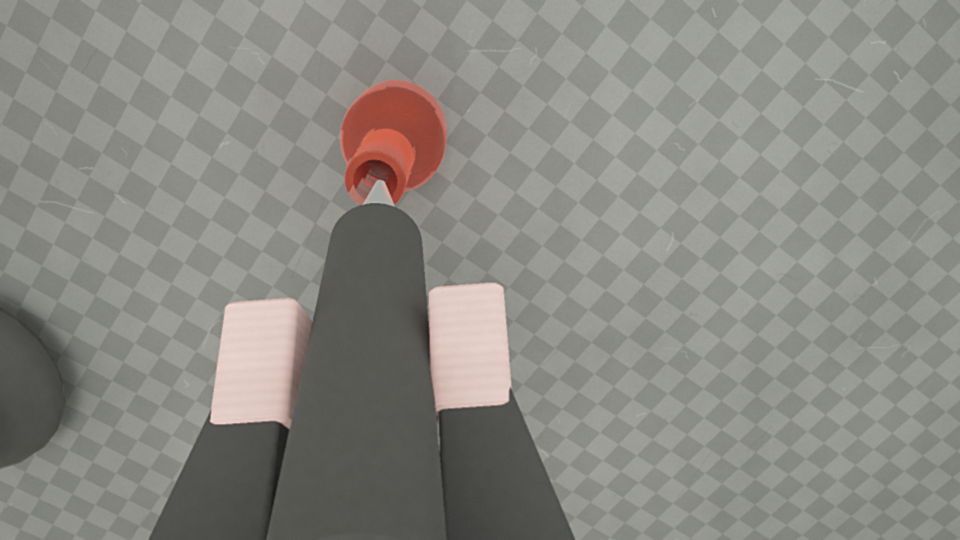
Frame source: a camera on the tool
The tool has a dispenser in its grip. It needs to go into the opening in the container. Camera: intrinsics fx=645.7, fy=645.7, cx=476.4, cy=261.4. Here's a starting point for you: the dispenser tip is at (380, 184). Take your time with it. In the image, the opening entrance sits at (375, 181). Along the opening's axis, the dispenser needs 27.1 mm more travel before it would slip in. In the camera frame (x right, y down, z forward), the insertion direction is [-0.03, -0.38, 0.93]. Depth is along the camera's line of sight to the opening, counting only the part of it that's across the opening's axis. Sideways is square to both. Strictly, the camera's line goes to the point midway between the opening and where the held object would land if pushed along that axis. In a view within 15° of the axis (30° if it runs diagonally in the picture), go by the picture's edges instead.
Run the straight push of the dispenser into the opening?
Not yet. Tilt the dispenser's rear end 7 degrees left and 3 degrees toward the camera, pivoting on its tip. Shift the dispenser 1.4 mm left and 7.8 mm away from the camera. Then slide it straight in.
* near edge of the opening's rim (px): (383, 161)
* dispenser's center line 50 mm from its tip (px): (372, 311)
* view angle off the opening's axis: 17 degrees
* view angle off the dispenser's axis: 21 degrees
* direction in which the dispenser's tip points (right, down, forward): [-0.11, -0.46, 0.88]
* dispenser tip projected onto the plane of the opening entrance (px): (392, 155)
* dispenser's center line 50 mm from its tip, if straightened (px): (340, 281)
